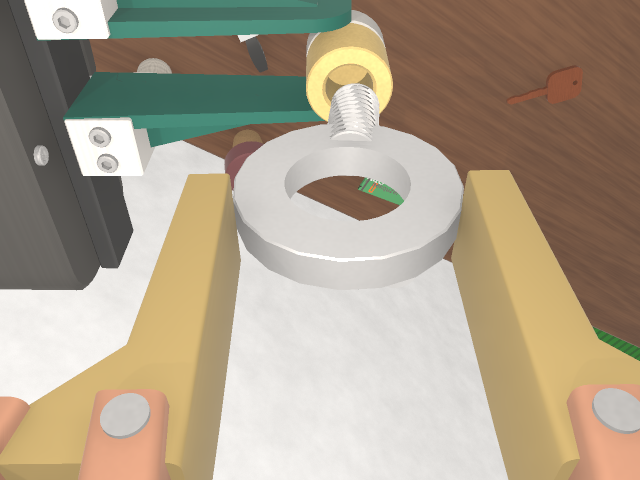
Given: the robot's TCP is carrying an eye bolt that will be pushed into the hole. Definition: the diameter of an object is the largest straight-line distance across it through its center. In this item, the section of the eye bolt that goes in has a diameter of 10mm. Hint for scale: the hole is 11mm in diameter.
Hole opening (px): [349, 89]
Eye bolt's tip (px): [355, 104]
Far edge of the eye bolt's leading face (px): [357, 125]
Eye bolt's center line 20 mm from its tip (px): [350, 159]
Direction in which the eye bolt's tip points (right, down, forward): [0.10, -0.66, 0.75]
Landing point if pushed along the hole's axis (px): [350, 67]
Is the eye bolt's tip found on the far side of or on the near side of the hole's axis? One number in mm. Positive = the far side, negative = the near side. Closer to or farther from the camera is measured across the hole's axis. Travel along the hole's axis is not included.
-5.3
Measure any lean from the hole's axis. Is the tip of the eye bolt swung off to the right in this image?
Yes.
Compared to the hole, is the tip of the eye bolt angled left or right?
Right.
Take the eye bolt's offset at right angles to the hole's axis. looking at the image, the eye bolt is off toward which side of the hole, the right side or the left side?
the right side
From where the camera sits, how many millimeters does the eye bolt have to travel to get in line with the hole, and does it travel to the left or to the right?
0.8 mm, to the left
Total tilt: 6°
